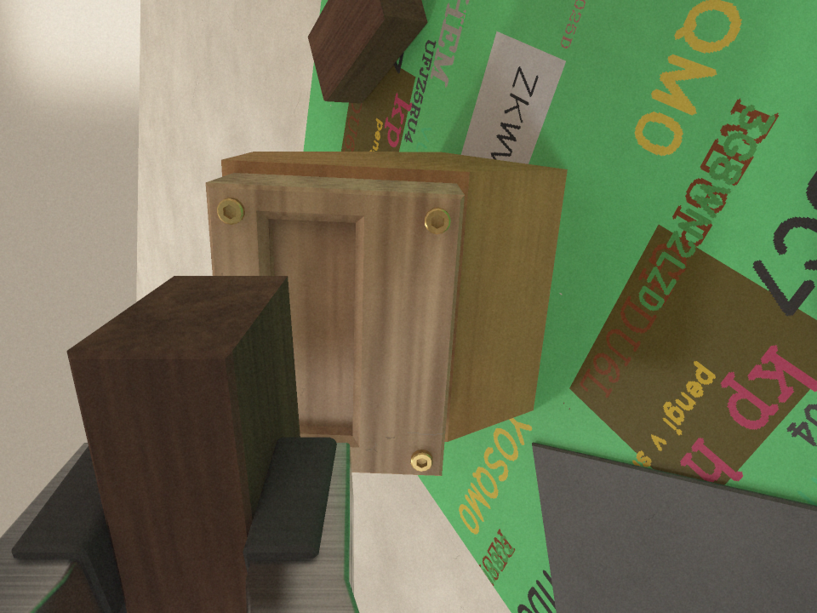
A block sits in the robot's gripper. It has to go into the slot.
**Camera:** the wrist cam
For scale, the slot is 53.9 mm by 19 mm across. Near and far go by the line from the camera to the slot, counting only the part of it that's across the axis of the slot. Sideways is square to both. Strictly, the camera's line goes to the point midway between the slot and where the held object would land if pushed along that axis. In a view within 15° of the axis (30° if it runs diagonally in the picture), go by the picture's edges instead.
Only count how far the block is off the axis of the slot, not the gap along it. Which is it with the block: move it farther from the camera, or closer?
Move it closer to the camera, 5 mm.

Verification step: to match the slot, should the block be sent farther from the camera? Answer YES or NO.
NO

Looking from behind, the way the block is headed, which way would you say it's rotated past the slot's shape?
Counterclockwise.

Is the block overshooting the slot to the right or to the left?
left

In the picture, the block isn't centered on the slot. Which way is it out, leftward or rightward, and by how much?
Leftward, 5 mm

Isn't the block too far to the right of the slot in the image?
No
